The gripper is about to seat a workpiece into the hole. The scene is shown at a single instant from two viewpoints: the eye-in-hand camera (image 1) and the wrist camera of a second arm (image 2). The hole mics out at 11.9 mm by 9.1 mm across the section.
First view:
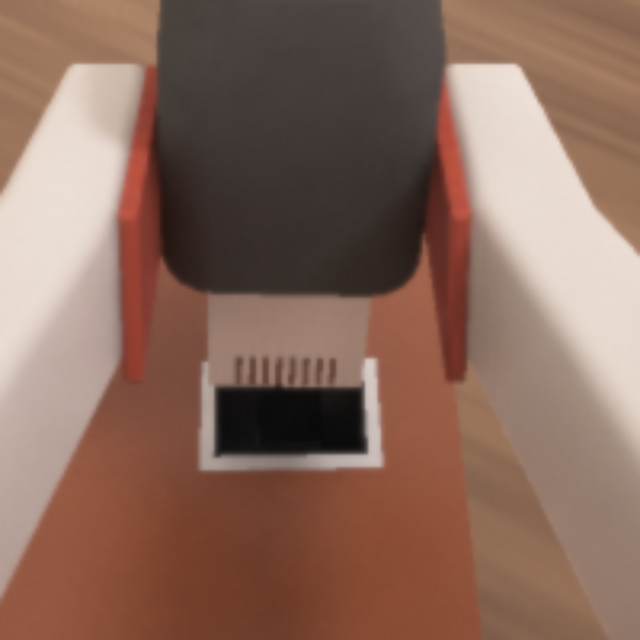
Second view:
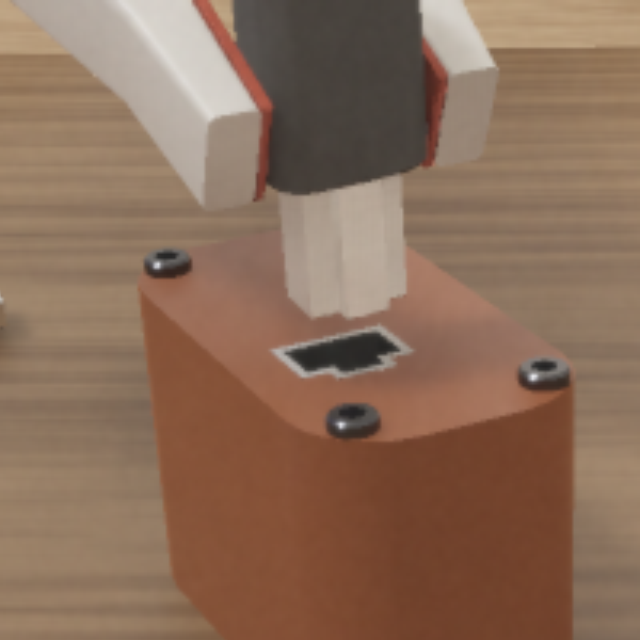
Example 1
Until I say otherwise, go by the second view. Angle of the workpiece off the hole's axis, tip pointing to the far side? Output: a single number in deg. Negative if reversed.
+3

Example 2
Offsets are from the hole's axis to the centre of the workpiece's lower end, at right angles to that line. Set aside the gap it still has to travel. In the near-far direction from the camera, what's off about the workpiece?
It's too near the camera.

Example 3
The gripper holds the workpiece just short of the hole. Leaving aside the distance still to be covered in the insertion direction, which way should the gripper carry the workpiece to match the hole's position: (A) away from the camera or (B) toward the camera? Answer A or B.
A

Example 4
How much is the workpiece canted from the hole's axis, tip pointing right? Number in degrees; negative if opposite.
+1

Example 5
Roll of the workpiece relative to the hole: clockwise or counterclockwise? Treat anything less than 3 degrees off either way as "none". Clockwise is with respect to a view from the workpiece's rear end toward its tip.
none

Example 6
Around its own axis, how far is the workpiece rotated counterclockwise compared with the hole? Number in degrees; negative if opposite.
-1

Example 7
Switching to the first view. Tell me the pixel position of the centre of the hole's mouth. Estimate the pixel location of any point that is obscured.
(290, 412)

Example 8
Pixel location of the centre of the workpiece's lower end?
(284, 349)

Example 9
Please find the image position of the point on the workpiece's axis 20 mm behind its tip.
(293, 178)

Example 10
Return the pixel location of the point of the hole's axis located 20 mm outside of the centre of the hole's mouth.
(289, 263)

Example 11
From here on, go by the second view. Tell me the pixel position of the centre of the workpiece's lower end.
(347, 297)

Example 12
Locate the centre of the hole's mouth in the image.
(342, 351)

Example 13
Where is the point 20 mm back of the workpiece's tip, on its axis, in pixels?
(334, 117)

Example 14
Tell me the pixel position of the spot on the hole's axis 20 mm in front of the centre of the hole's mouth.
(332, 175)

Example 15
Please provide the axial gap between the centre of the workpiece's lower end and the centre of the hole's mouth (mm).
7

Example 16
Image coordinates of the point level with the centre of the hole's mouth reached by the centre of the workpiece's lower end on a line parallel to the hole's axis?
(350, 355)

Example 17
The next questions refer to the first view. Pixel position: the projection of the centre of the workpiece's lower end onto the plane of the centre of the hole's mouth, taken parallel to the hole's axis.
(285, 396)

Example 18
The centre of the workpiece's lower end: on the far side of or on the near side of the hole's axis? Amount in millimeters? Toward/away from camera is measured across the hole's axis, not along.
1 mm to the far side

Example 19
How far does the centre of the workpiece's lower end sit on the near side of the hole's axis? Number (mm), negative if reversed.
-1
